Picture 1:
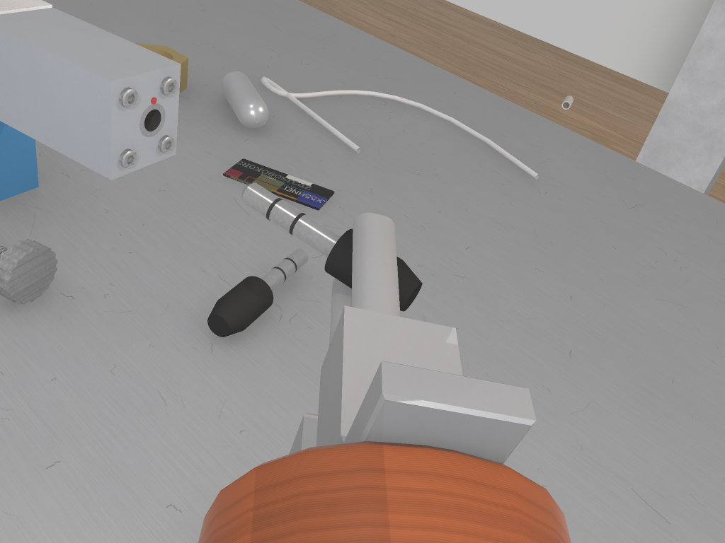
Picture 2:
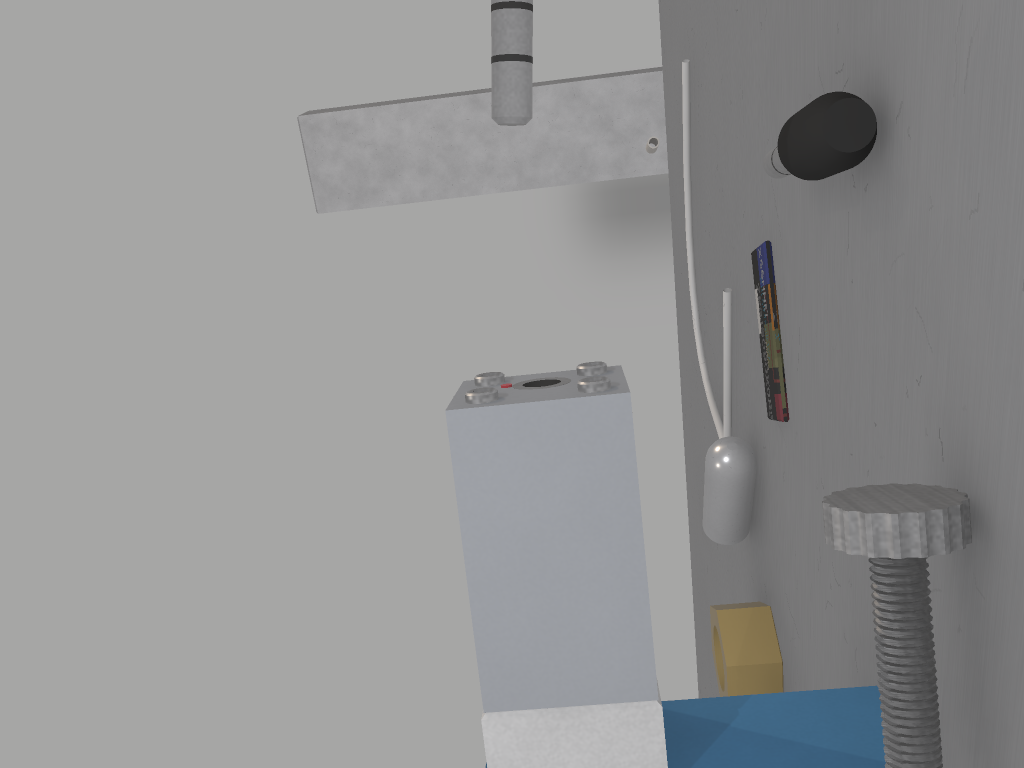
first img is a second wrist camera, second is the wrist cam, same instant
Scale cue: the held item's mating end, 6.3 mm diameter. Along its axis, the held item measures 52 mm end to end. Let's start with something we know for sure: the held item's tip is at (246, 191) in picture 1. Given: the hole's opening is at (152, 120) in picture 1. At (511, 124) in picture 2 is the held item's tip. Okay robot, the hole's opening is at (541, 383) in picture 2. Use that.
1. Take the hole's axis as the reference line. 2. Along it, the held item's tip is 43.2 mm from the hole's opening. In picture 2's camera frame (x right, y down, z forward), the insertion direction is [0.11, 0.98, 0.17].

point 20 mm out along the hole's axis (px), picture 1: (205, 146)
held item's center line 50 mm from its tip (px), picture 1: (406, 293)
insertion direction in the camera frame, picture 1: [-0.85, -0.43, 0.30]
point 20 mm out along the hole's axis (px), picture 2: (529, 269)
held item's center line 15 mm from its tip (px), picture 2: (511, 23)
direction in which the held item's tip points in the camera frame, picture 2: [0.00, 0.98, 0.19]
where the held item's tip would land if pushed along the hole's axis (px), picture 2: (541, 395)
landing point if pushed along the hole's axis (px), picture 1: (124, 130)
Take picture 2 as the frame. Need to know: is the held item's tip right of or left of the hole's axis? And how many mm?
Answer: 0 mm
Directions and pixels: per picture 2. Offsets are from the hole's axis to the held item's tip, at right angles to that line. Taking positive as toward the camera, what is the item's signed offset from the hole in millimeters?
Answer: +11 mm
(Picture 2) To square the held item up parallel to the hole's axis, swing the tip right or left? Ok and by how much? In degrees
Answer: right, 6 degrees
